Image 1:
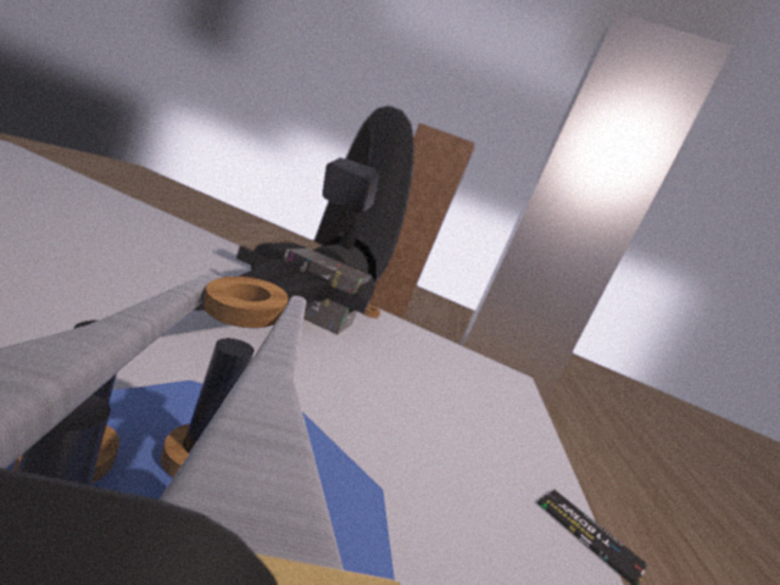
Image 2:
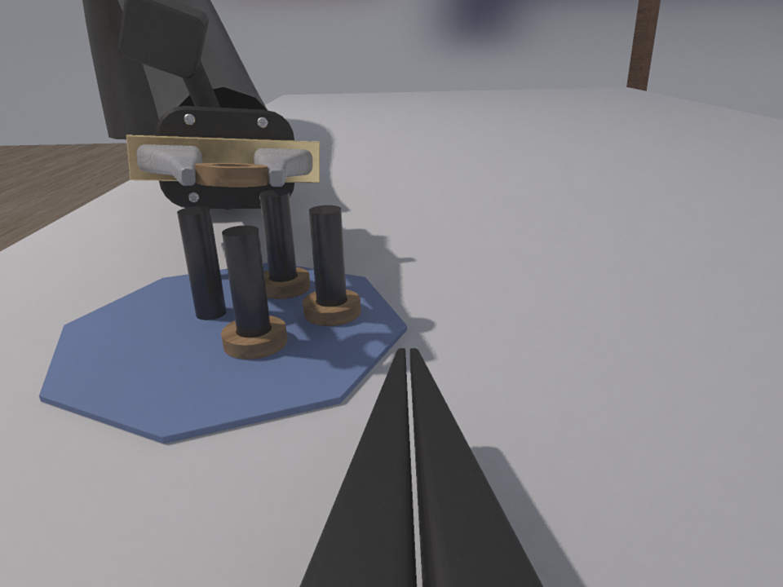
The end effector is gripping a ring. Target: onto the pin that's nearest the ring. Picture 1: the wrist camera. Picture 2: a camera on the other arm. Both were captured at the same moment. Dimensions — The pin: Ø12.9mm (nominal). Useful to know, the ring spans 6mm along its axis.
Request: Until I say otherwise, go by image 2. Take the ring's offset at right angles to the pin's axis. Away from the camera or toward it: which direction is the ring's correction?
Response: Toward the camera.

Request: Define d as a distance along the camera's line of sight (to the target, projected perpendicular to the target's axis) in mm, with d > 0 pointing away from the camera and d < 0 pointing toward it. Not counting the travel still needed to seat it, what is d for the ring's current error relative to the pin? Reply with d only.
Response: 5

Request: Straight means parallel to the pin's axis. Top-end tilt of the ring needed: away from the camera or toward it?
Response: The top end needs tilting 7° toward the camera.

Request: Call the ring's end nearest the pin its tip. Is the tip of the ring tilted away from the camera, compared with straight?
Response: No

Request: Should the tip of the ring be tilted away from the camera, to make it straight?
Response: Yes

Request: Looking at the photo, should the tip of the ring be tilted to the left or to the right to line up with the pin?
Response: To the right.

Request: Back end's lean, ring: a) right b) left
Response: a

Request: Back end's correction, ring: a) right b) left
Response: b
